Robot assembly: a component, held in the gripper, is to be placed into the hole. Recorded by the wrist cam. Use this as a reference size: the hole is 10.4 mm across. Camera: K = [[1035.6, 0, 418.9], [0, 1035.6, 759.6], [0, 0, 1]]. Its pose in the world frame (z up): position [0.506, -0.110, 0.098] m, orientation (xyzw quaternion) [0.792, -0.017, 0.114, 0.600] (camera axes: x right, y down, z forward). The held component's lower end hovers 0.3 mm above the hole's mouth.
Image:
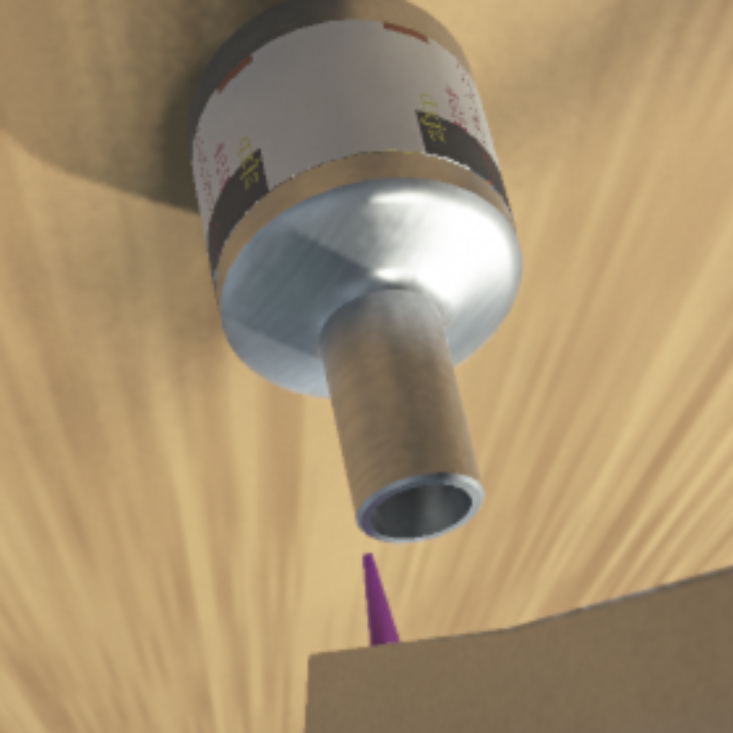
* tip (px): (367,554)
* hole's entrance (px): (421,512)
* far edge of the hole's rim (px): (425,536)
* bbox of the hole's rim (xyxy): [370, 484, 471, 538]
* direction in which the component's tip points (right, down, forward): [-0.20, -0.98, 0.05]
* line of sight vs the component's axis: 76°
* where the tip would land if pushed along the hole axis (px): (366,552)
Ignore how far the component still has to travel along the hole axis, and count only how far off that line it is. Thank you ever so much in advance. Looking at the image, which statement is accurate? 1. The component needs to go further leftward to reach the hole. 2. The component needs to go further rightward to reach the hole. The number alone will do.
2
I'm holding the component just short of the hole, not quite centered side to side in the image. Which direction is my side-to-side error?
Leftward.
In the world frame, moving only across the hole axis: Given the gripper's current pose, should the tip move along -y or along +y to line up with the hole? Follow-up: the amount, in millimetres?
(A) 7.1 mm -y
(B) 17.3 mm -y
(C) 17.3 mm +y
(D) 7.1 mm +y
D
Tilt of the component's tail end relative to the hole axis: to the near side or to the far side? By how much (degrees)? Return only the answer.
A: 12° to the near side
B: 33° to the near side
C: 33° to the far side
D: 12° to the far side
D
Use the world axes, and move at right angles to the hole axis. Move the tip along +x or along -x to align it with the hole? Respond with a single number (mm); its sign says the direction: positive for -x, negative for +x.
-5.1
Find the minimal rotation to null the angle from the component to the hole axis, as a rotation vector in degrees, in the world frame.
[-12, -1, 0]
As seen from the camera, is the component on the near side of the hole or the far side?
far
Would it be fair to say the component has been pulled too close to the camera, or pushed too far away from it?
pushed
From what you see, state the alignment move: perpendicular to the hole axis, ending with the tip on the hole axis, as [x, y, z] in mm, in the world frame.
[5.1, 7.1, 0.0]
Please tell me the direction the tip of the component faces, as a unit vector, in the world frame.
[-0.02, 0.21, -0.98]
